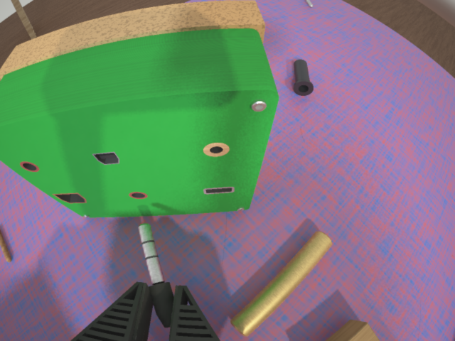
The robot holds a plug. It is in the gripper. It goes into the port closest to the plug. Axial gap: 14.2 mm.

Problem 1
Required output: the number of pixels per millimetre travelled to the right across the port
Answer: 2.0

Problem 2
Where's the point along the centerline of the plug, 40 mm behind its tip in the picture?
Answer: (165, 305)

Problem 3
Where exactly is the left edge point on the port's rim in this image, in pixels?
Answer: (131, 195)

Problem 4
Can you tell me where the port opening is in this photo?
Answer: (138, 195)

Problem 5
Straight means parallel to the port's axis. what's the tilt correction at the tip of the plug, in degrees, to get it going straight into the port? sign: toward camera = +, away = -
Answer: +5°

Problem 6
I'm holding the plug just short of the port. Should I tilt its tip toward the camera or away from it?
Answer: Toward the camera.

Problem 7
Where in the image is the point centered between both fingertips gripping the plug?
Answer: (164, 291)

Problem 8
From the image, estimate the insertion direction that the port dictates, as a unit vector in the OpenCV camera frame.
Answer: [-0.08, -0.89, 0.45]

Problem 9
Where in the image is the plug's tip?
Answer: (144, 224)

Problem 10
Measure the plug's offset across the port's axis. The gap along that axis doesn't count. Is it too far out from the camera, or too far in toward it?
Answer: Too far out from the camera, 2.7 mm.

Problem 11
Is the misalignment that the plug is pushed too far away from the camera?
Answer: Yes

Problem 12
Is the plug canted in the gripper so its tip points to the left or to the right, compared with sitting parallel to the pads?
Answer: left

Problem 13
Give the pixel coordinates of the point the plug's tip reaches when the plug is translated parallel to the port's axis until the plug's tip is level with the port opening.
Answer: (145, 197)
